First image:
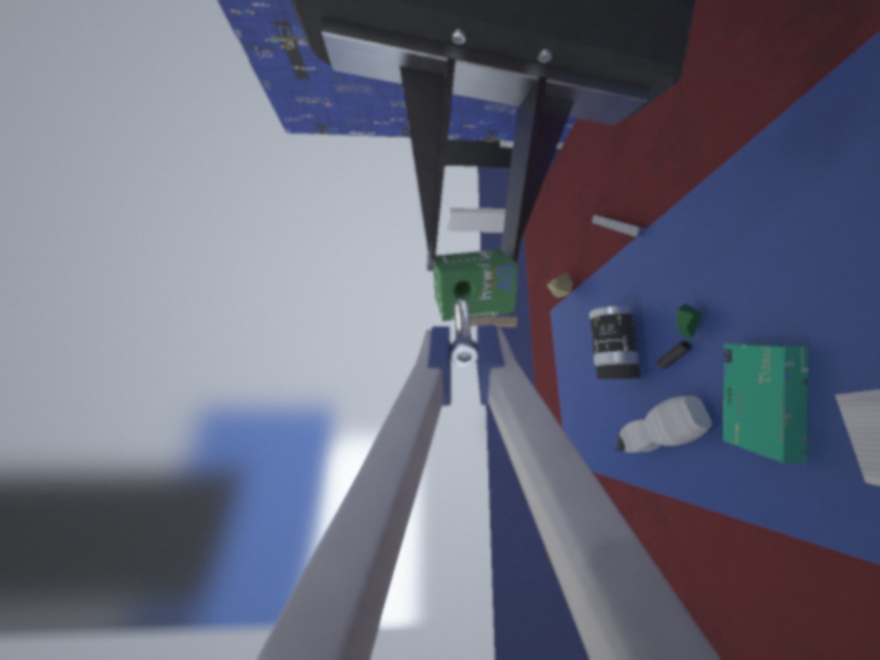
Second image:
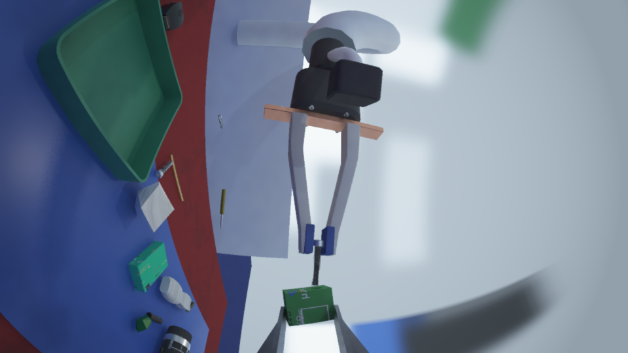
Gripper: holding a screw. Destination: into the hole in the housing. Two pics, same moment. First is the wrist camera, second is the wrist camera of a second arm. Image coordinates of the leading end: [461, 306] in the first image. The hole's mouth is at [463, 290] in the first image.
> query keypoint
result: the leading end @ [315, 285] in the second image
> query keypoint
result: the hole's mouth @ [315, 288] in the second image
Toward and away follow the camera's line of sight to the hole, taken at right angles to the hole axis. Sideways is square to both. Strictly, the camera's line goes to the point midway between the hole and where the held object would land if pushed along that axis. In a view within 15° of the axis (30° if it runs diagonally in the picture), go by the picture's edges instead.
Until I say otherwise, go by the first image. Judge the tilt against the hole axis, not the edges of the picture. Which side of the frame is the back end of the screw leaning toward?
Left

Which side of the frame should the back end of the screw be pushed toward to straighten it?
Right

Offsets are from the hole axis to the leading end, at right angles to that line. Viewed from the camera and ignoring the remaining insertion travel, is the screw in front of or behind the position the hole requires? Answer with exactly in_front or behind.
behind
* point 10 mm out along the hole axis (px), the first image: [469, 300]
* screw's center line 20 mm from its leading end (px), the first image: [463, 331]
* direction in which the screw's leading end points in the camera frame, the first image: [0.03, -0.54, 0.84]
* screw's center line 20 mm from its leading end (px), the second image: [317, 259]
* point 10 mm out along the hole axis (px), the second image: [314, 274]
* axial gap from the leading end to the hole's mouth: 1 mm
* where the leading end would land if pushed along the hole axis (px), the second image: [315, 287]
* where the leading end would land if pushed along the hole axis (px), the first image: [460, 304]

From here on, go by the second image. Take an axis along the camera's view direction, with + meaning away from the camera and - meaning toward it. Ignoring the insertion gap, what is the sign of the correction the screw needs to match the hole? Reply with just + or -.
-

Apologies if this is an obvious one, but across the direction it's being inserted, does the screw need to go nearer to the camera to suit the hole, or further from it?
nearer
